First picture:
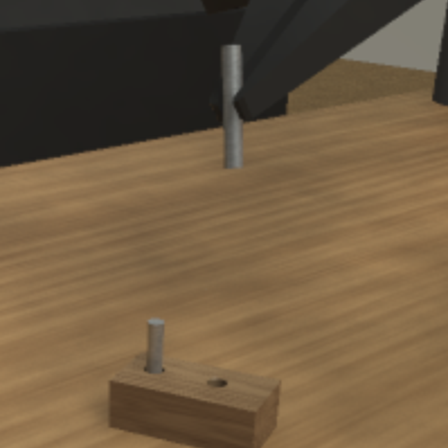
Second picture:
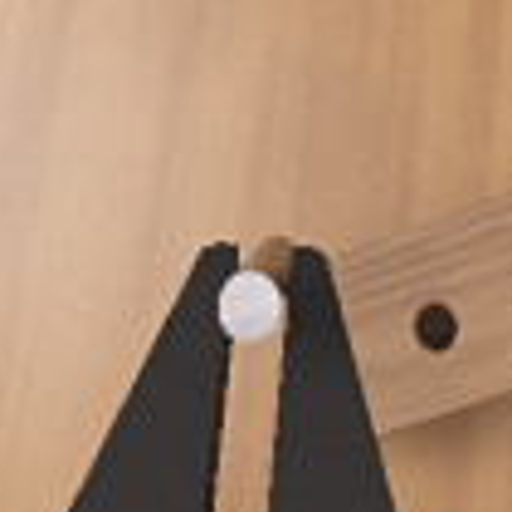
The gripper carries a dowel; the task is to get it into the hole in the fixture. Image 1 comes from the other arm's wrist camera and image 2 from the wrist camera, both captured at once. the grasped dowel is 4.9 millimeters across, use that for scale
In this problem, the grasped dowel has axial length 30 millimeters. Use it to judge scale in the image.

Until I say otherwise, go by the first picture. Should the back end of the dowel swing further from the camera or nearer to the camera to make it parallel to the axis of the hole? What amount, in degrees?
nearer, 14 deg
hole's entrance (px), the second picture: (435, 327)
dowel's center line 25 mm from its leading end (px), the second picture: (254, 297)
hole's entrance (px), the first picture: (216, 382)
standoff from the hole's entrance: 64.4 mm
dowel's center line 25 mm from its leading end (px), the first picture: (231, 66)
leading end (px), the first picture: (233, 168)
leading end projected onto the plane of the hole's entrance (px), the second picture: (403, 283)
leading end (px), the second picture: (275, 261)
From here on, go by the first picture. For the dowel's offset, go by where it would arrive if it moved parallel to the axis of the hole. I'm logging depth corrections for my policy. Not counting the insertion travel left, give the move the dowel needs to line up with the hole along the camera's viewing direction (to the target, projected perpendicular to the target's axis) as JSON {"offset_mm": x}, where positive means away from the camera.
{"offset_mm": 7.2}
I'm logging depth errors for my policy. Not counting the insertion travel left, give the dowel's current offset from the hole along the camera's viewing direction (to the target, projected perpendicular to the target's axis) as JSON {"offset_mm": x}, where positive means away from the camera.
{"offset_mm": -7.2}
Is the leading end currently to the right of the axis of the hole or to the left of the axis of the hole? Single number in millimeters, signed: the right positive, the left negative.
+0.5
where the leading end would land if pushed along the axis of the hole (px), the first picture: (217, 393)
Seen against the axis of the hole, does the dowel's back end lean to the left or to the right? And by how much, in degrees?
left, 5 deg
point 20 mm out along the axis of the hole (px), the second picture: (407, 326)
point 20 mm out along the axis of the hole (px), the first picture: (221, 318)
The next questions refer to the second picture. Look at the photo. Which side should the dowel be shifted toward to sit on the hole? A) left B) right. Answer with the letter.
B
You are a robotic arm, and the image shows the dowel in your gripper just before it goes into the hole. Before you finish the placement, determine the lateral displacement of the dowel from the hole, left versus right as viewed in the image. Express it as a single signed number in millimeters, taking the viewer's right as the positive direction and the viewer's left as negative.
-4.6 mm
